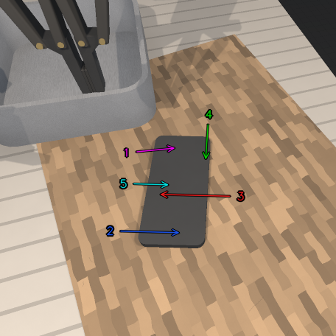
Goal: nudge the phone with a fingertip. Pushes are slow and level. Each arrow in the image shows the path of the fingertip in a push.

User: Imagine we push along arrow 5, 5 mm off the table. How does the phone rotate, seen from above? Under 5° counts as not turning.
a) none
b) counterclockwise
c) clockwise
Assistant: a
